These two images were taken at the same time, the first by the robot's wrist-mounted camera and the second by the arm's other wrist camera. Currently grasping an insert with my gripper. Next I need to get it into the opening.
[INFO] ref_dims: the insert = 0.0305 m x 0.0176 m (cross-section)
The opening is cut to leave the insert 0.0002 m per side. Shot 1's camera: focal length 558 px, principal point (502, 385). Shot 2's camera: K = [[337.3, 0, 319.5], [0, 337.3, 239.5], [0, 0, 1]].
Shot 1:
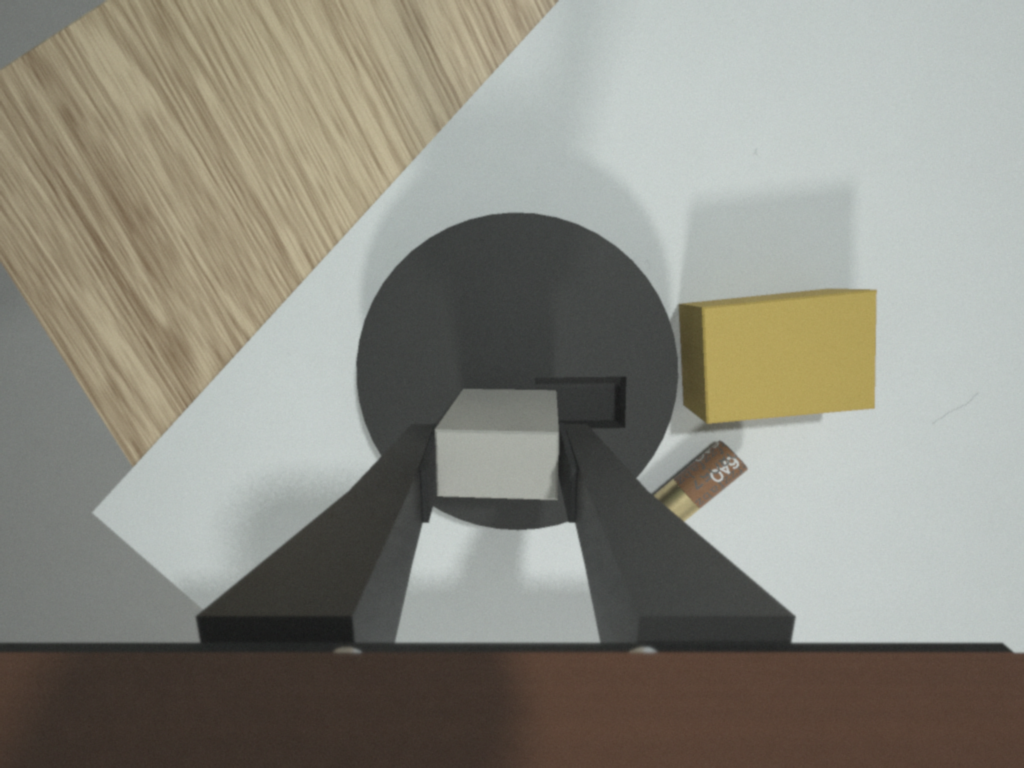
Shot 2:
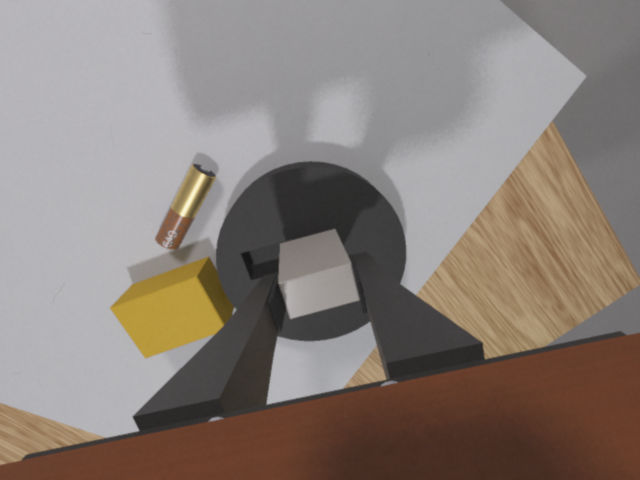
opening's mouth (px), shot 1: (580, 403)
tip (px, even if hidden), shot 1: (509, 415)
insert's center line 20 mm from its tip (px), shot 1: (504, 432)
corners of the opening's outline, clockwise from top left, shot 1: (534, 377), (626, 376), (625, 428), (535, 428)
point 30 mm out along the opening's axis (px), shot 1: (590, 425)
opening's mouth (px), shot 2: (271, 260)
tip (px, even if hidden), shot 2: (311, 250)
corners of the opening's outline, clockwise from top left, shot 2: (240, 253), (293, 238), (302, 266), (251, 280)
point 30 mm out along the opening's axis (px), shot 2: (267, 285)
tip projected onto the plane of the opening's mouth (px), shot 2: (311, 245)
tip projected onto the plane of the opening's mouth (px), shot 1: (510, 410)
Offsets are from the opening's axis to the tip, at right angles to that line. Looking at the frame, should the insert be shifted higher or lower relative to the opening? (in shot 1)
Higher
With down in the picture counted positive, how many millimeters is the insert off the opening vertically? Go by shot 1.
3 mm
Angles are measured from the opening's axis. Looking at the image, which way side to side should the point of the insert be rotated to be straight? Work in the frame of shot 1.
Left
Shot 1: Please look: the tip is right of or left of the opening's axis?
left
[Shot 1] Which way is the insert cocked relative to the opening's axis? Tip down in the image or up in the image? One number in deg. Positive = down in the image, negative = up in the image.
-1
